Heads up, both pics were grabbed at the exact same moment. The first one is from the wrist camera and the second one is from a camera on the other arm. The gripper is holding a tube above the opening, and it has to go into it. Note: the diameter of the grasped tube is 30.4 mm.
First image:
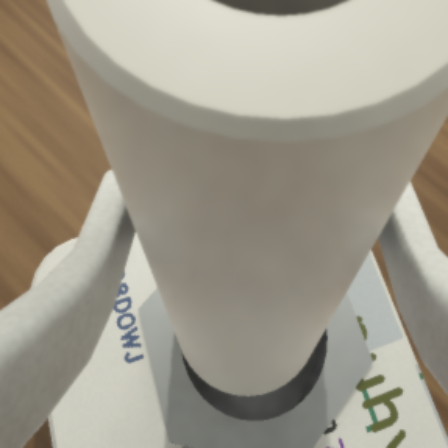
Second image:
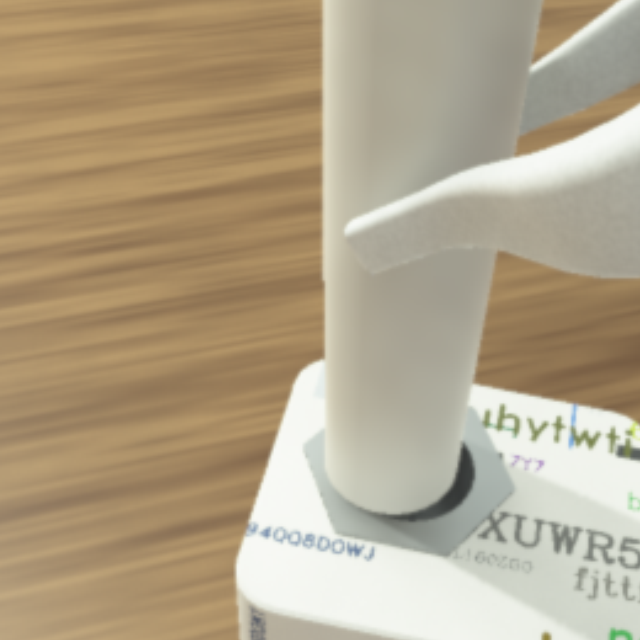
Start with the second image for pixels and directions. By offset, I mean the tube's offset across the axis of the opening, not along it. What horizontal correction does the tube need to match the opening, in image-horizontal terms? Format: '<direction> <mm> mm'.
right 4.2 mm

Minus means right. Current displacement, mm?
4.2 mm

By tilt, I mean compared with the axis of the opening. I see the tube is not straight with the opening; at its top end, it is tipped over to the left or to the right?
It is tipped to the left.

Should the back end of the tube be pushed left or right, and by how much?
Right, 2°

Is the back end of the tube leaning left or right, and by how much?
Left, 2°
